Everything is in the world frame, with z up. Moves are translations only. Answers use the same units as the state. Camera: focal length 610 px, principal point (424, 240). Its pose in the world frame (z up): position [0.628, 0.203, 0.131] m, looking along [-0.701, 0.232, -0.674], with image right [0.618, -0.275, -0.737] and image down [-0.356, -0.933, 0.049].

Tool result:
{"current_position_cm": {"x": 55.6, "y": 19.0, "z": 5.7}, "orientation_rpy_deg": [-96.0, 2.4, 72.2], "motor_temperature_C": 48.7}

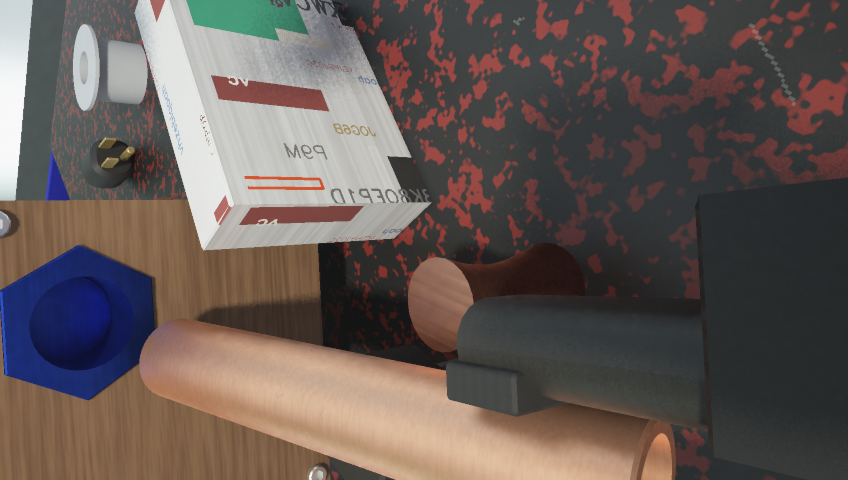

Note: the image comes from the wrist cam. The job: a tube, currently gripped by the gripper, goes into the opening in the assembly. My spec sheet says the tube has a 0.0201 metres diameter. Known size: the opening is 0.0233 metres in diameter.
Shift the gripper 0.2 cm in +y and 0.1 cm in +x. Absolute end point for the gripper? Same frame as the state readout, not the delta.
{"x": 55.7, "y": 19.2, "z": 5.7}
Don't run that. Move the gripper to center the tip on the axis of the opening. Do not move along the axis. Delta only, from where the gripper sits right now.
{"x": 0.4, "y": 1.0, "z": 1.9}
